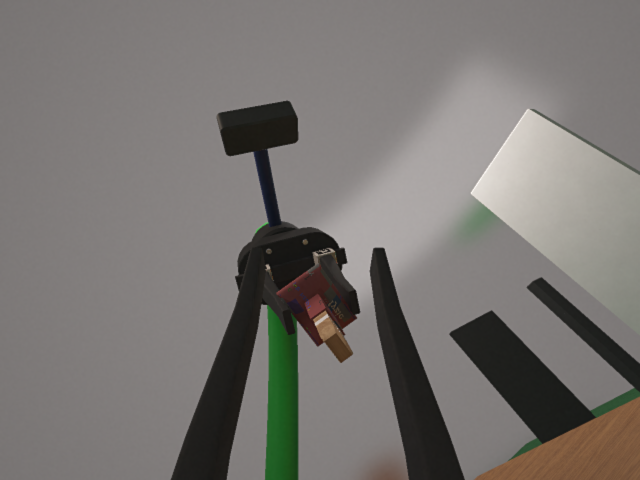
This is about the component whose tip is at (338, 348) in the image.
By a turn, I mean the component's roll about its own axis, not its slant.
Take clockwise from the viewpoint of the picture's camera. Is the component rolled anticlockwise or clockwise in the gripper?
Anticlockwise
